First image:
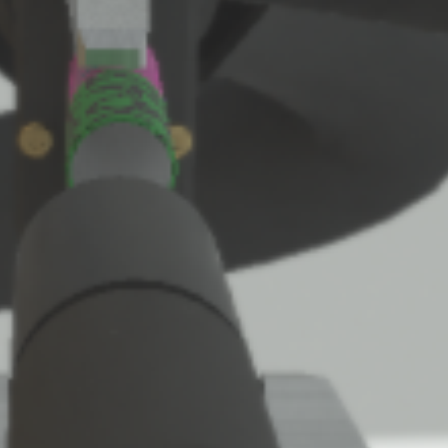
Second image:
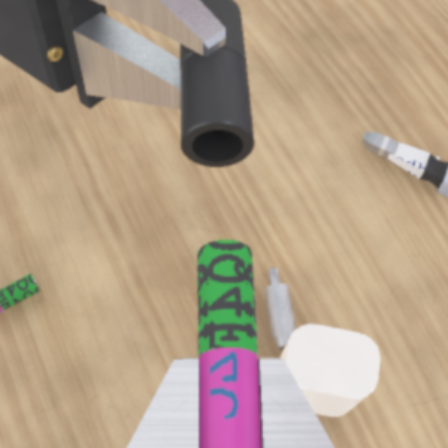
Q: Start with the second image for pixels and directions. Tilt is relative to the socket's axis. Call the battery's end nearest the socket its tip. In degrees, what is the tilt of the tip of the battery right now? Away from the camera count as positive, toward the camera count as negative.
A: +1.6°

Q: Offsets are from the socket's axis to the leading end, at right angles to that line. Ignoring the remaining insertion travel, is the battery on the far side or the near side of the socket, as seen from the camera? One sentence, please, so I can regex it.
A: It is on the near side.

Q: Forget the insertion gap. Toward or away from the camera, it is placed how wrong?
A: Too much toward the camera

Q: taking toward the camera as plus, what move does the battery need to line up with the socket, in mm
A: -1.6 mm
